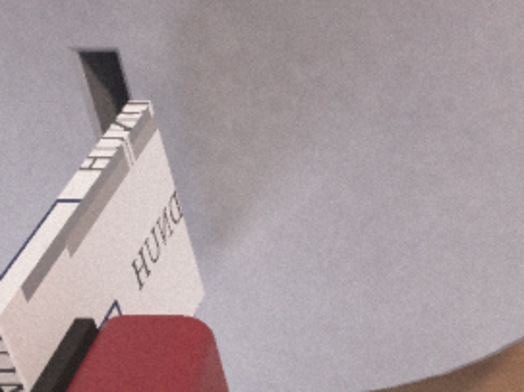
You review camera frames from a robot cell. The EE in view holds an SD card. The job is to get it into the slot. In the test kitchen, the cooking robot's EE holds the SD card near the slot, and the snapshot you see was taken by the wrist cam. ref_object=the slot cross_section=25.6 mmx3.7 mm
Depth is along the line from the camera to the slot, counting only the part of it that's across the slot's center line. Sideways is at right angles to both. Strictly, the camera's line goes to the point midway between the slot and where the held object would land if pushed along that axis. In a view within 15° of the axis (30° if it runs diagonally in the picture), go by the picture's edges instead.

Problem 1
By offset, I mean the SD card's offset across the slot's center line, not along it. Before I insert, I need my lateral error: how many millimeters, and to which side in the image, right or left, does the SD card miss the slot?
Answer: 5.3 mm, right
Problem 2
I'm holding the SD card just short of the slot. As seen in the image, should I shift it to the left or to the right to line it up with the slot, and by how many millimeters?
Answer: To the left, 5.3 mm
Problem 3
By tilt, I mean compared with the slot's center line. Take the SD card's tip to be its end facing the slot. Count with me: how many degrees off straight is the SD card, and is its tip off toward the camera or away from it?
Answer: 2 degrees, toward the camera.
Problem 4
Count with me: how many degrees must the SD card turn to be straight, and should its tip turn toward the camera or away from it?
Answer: 2 degrees, away from the camera.
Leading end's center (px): (170, 202)
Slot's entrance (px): (127, 166)
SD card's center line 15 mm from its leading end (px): (115, 296)
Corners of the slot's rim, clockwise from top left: (75, 53), (113, 53), (173, 265), (139, 265)
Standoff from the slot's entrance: 2.9 mm
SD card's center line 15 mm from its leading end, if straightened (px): (117, 292)
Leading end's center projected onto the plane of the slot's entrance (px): (178, 187)
